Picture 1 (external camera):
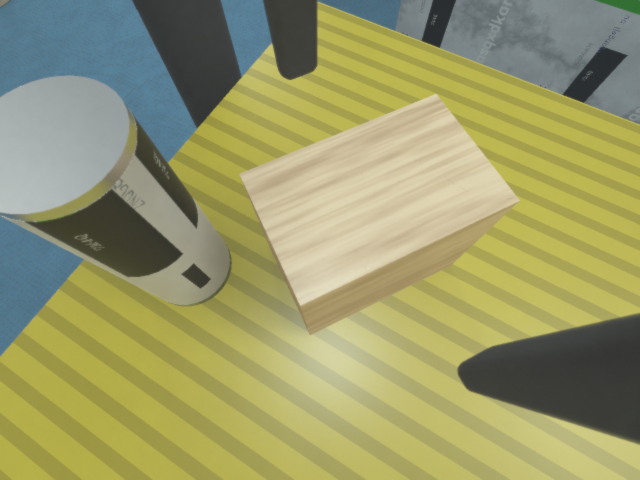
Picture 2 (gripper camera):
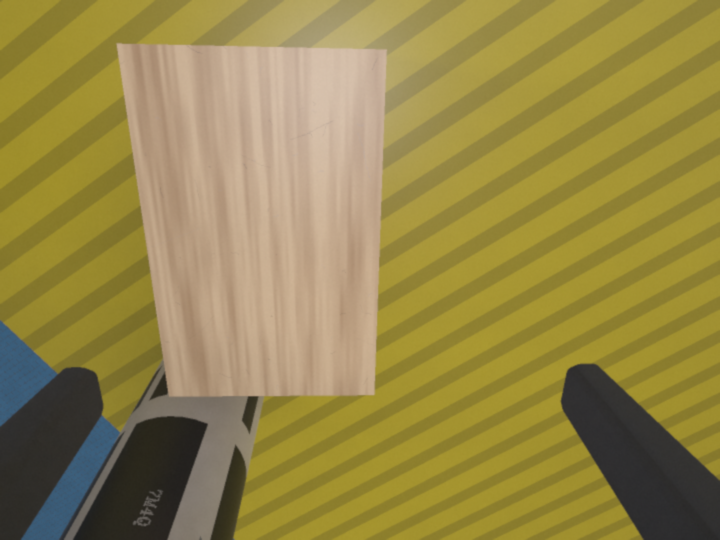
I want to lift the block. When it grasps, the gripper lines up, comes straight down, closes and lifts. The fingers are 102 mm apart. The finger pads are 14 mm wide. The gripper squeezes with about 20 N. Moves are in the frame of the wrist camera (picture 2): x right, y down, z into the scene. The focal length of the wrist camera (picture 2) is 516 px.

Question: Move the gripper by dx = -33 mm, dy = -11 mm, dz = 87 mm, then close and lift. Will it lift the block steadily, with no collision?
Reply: Yes.

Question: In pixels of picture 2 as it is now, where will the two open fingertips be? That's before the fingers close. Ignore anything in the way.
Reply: [128, 308] and [393, 307]

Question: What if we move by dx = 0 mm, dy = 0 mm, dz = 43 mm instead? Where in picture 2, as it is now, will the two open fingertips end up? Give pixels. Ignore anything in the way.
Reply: [172, 357] and [508, 355]

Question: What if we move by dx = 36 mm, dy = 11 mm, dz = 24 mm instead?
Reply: [282, 410] and [661, 406]

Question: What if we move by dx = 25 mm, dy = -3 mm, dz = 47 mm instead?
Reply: [259, 346] and [584, 344]

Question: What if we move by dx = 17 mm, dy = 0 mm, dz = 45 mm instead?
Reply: [232, 356] and [561, 353]
